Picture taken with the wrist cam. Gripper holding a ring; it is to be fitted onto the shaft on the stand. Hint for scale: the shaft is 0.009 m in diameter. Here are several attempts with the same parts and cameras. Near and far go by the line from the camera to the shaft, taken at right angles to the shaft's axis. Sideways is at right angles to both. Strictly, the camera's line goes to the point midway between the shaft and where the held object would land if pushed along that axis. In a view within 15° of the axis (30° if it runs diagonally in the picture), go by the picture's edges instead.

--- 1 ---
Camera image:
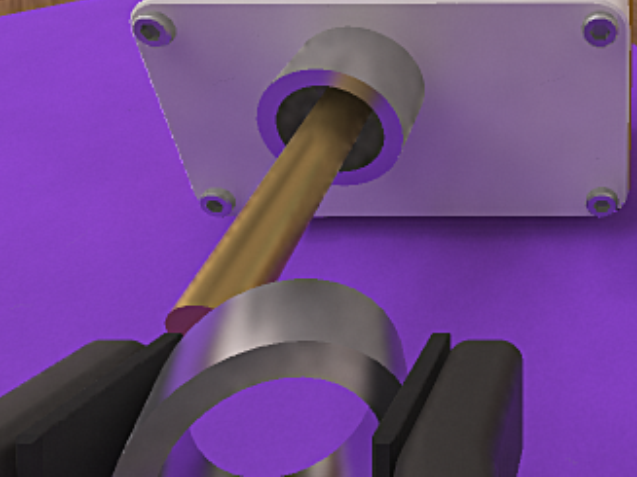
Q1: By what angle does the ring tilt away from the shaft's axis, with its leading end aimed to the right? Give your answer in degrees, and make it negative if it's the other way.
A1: -7.0

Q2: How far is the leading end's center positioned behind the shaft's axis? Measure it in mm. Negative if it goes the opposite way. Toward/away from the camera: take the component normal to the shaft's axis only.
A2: -6.8

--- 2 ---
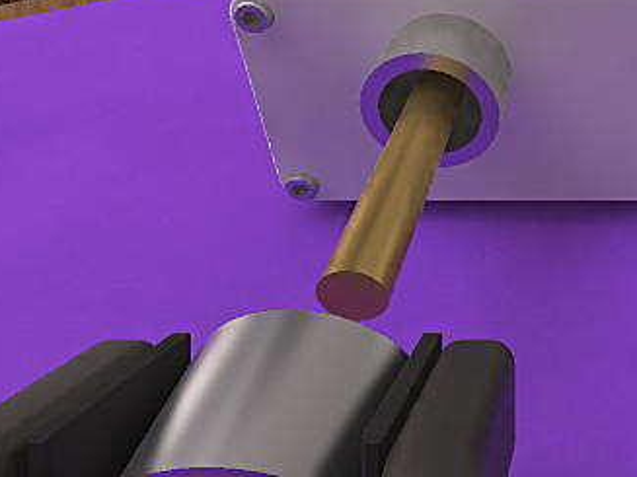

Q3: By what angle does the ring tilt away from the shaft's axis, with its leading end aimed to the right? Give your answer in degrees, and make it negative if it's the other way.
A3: 0.0

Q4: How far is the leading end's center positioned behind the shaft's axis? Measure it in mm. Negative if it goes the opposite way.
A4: 0.0
